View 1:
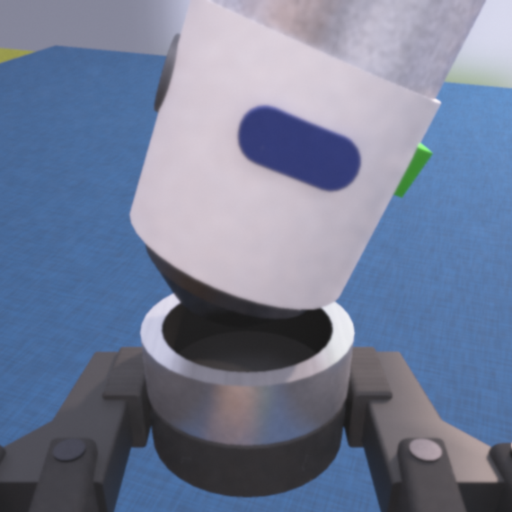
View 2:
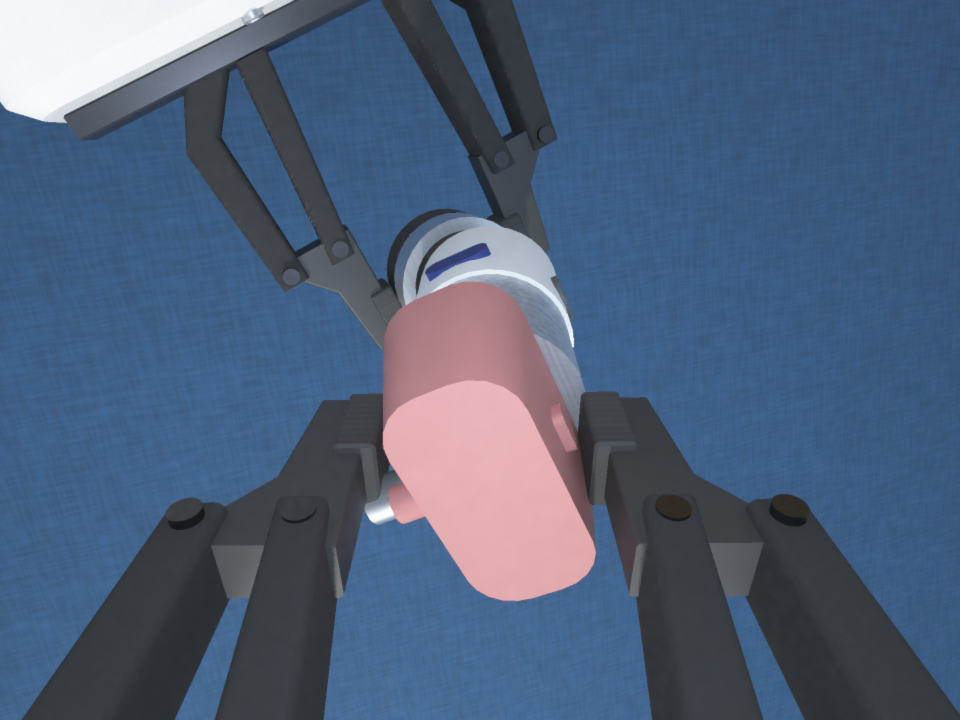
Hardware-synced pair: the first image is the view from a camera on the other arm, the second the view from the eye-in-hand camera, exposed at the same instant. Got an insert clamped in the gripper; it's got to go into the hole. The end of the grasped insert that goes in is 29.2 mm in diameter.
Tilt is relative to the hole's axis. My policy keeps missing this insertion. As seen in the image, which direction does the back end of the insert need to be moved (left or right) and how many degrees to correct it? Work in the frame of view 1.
Left, 21 degrees
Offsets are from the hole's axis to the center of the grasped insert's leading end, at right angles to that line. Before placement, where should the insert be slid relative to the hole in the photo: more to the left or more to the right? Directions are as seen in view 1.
It should be slid more to the right.
